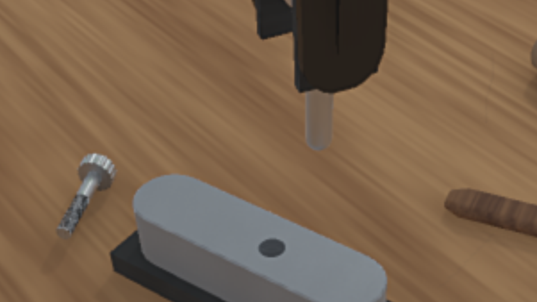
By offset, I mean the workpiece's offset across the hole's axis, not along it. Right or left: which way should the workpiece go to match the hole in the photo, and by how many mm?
Left, 11 mm
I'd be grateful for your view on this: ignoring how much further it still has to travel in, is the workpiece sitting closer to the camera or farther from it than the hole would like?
farther
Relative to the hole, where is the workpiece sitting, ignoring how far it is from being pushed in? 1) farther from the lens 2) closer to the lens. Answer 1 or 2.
1
